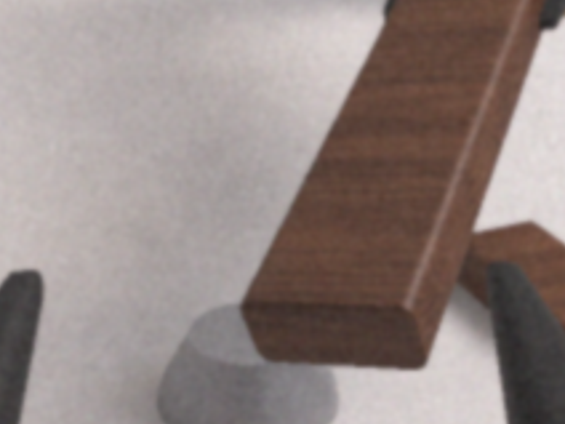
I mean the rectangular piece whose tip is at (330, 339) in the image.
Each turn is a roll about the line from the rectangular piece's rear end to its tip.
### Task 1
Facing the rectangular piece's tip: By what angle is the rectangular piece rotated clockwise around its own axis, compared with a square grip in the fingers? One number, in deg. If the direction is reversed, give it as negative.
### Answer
-5.8

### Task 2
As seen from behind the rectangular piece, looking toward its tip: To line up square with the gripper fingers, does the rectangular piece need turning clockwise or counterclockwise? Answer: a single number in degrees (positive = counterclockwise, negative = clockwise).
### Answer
5.8
